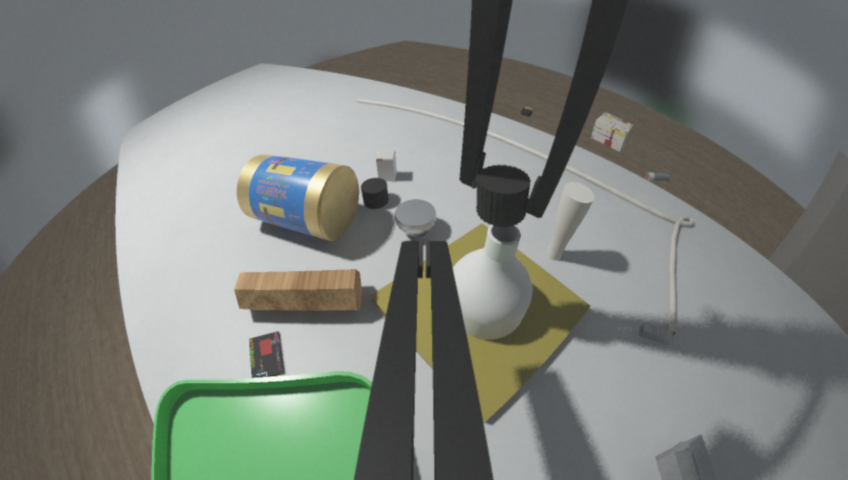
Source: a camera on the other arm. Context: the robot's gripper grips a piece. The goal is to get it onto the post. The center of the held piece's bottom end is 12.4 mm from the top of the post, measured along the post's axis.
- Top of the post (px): (504, 232)
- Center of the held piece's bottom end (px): (501, 210)
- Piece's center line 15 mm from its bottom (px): (503, 184)
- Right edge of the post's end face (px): (520, 236)
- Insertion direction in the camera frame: [0.01, 0.69, 0.73]
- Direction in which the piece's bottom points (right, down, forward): [0.09, 0.72, 0.69]
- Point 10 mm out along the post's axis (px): (508, 217)
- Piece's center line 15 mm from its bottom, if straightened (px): (506, 185)
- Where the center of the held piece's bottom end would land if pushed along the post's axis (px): (497, 228)
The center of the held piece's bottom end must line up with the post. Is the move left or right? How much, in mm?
Right, 4.1 mm
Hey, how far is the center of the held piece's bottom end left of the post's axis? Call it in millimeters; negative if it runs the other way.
4.1
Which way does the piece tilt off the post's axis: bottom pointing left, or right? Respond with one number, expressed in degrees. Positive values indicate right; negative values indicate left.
5
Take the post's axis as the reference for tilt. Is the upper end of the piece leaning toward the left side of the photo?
Yes
